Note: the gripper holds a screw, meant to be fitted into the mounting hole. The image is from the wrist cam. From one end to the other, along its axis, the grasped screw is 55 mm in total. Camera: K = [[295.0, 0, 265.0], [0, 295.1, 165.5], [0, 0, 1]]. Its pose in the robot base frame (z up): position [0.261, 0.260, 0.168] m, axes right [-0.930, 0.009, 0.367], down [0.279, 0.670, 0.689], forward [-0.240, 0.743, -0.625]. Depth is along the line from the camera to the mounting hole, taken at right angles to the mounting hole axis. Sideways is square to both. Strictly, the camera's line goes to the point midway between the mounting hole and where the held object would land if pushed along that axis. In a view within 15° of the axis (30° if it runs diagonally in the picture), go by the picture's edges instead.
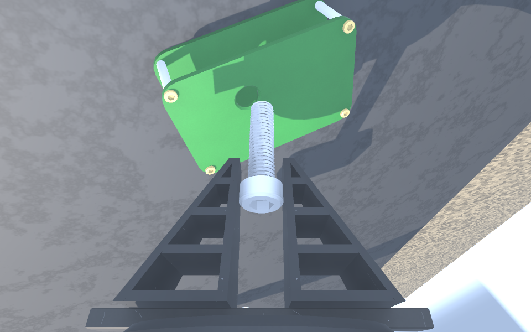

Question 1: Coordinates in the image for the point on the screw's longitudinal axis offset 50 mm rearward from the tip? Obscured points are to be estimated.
(261, 194)

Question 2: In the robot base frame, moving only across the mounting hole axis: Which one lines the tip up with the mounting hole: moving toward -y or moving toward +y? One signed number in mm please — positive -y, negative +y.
-3.3

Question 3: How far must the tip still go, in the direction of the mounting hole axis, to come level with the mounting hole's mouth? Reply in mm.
16.0 mm

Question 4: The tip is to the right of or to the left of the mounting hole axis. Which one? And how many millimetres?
Right, 3.4 mm

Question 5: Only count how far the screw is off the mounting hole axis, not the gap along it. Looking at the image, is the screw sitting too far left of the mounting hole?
No

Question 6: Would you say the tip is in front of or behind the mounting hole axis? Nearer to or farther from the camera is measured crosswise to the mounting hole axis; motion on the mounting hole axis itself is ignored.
In front

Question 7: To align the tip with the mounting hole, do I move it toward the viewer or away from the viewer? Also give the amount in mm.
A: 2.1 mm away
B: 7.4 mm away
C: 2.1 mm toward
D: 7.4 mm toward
A

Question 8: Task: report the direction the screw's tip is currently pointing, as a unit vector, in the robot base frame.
[-0.36, -0.15, -0.92]

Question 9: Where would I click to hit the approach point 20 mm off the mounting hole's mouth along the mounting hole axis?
(260, 119)

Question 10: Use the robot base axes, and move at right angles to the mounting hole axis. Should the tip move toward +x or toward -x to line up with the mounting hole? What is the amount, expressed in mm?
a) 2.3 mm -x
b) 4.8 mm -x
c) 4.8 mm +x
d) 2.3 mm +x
d

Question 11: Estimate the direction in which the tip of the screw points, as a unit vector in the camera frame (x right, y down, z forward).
[0.00, -0.83, 0.55]

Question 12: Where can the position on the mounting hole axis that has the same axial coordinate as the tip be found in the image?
(258, 114)

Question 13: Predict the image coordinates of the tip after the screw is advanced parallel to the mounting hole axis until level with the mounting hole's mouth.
(251, 92)

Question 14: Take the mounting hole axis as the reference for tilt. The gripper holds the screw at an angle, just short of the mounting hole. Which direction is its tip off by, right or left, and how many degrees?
Right, 23 degrees

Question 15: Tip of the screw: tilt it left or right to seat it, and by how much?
Left by 23°

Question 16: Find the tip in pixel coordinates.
(262, 108)
